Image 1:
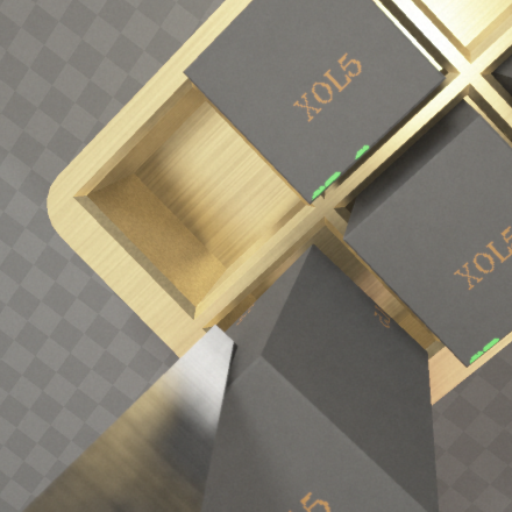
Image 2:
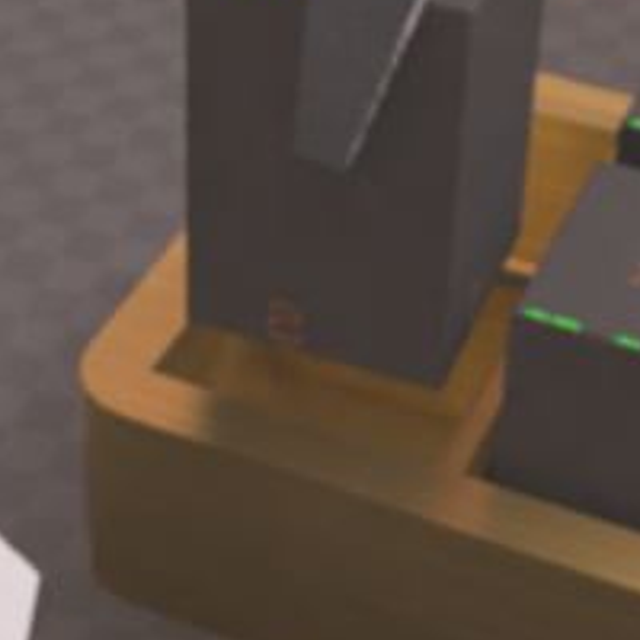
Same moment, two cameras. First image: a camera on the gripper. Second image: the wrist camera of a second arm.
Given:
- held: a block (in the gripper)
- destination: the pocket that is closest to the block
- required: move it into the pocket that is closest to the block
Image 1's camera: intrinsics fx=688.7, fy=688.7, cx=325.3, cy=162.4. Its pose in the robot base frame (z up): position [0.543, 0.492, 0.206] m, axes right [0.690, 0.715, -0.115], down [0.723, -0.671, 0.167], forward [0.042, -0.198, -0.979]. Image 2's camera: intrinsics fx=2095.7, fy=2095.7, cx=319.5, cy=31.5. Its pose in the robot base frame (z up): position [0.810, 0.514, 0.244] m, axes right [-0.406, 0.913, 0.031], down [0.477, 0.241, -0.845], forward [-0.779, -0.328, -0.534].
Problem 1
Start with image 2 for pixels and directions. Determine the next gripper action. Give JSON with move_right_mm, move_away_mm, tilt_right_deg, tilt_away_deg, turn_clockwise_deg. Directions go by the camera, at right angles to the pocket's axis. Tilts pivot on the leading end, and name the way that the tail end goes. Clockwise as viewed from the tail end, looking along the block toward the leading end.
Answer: {"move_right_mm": -0.2, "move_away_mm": -0.4, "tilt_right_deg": 0, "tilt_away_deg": 0, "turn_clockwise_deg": 3}
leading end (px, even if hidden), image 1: [317, 348]
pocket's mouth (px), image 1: [322, 336]
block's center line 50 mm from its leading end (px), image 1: [281, 469]
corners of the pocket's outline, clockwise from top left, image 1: [212, 329], [324, 226], [436, 343], [320, 439]
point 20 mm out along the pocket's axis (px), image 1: [311, 371]
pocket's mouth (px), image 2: [354, 324]
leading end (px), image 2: [358, 279]
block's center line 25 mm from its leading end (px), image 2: [365, 141]
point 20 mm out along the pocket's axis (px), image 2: [360, 218]
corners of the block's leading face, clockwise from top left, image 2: [288, 180], [516, 238], [438, 392], [190, 322]
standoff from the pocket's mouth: 8 mm
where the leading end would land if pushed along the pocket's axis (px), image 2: [356, 322]
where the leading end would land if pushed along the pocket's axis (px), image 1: [321, 334]
